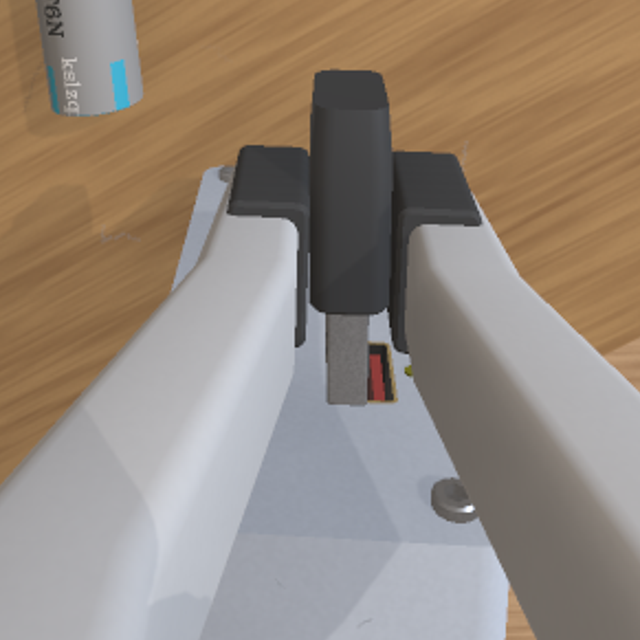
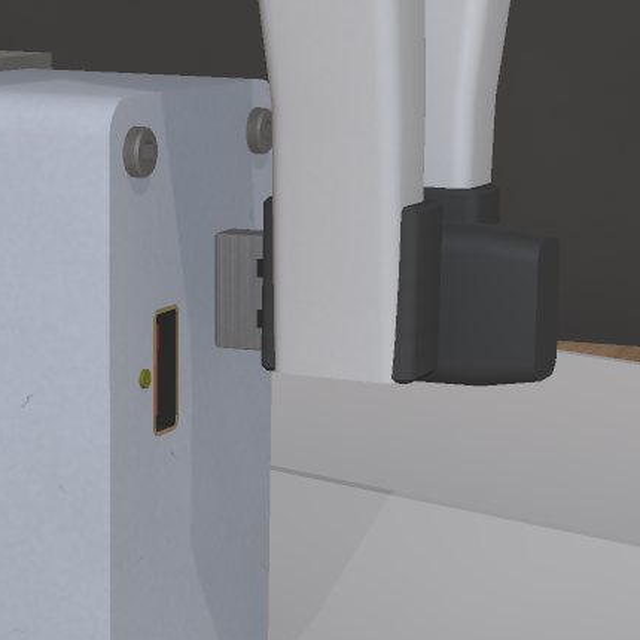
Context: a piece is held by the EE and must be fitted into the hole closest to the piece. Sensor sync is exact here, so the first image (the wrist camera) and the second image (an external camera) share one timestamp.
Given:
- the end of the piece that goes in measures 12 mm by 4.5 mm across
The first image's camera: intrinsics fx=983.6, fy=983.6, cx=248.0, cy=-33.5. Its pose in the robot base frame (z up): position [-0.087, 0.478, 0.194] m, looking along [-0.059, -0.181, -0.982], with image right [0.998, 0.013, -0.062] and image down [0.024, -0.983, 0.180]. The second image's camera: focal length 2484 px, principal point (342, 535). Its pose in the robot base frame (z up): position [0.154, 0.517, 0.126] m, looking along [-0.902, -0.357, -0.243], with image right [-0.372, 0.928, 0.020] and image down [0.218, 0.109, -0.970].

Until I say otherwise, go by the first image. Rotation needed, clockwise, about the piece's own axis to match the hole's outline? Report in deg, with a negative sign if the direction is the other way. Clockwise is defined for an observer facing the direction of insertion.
0

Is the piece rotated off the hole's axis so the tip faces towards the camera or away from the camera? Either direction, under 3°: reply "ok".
ok

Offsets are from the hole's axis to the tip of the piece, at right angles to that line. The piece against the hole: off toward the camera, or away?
toward the camera

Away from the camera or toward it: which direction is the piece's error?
Toward the camera.

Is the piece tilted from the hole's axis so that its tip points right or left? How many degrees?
right, 1°
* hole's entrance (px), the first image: (370, 370)
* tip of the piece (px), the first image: (345, 374)
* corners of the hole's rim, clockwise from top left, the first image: (348, 342), (386, 344), (394, 401), (352, 399)
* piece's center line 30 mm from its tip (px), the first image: (349, 133)
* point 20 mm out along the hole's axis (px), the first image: (376, 223)
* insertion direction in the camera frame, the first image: [-0.01, 0.98, 0.18]
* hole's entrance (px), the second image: (165, 370)
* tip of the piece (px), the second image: (223, 287)
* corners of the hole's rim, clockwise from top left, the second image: (155, 314), (176, 308), (175, 424), (155, 433)
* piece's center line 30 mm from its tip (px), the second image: (496, 305)
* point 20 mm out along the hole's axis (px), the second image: (342, 387)
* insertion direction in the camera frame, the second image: [-0.93, -0.11, 0.36]
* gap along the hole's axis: 4.8 mm
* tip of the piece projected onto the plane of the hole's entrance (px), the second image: (181, 284)
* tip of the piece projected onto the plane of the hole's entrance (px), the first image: (344, 411)
